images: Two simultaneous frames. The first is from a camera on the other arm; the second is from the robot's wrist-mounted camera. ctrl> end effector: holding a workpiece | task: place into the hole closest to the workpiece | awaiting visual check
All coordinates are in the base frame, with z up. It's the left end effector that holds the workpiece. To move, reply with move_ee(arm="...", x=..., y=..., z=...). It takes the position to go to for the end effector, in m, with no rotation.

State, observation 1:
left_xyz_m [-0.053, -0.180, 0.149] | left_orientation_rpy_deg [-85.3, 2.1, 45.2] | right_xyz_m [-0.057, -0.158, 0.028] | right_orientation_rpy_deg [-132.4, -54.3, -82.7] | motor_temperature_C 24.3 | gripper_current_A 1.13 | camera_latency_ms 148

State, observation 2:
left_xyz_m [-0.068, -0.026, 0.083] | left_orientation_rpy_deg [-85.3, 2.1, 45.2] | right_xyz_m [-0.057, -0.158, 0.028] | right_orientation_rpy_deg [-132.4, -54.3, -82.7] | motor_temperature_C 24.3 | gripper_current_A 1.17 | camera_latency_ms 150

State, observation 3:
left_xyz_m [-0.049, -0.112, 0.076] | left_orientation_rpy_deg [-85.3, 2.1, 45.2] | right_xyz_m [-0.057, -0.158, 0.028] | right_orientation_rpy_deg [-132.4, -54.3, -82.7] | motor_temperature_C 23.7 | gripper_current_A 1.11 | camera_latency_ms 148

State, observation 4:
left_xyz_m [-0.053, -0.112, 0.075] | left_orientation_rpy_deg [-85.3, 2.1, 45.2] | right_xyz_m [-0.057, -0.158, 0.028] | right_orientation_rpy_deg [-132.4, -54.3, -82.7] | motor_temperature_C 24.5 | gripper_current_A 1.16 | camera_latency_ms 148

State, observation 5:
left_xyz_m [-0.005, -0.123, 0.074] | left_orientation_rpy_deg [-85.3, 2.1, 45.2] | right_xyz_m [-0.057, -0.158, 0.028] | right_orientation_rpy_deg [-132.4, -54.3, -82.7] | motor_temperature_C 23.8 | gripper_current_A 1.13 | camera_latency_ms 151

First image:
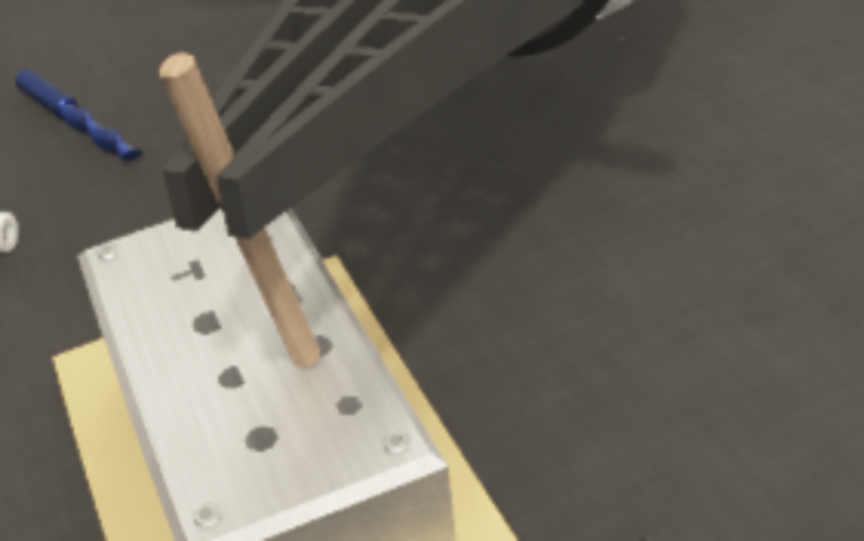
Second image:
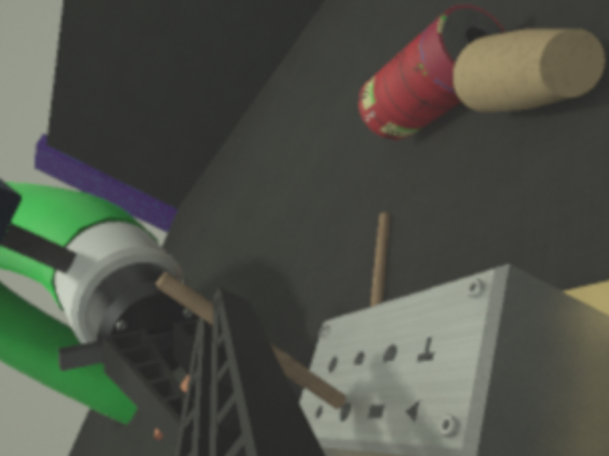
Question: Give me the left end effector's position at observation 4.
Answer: [-0.053, -0.112, 0.075]

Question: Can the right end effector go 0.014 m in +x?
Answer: move_ee(arm="right", x=-0.043, y=-0.158, z=0.028)
